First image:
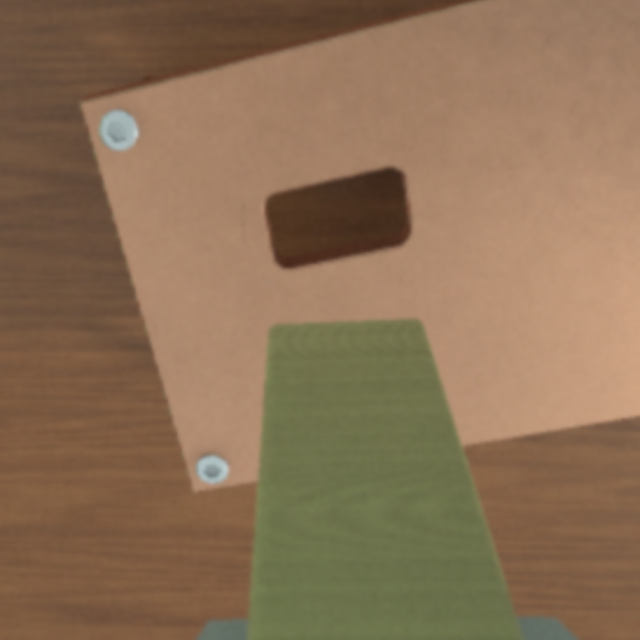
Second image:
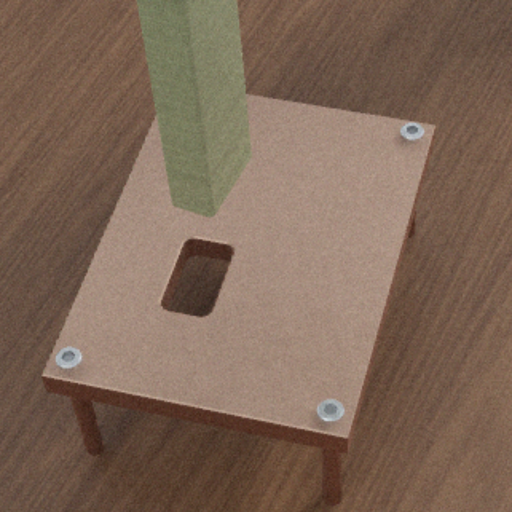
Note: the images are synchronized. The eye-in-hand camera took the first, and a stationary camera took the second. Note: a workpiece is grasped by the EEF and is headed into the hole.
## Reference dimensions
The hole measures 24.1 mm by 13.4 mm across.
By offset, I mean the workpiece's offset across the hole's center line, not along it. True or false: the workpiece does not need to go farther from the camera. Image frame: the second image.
False

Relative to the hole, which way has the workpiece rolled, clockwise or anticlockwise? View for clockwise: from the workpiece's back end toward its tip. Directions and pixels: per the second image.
clockwise

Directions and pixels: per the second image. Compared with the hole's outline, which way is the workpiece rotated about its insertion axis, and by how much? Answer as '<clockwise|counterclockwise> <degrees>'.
clockwise 10

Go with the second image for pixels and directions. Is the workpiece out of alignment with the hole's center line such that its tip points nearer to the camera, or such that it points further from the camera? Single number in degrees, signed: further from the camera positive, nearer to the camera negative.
0
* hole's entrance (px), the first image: (337, 220)
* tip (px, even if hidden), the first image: (344, 354)
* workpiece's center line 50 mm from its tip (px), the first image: (367, 552)
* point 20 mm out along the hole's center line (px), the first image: (342, 256)
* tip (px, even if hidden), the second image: (212, 182)
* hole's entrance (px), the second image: (197, 275)
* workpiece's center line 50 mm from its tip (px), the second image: (189, 11)
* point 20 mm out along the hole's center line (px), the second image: (189, 224)
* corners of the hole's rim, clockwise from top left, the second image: (186, 235), (235, 244), (209, 317), (157, 307)
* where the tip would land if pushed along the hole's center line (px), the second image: (225, 286)
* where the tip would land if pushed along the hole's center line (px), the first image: (335, 267)

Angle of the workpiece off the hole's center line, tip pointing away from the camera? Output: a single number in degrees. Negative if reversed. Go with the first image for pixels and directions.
1

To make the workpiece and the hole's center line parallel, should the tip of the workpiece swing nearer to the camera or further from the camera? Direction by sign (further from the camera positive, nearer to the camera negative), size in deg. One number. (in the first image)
-1
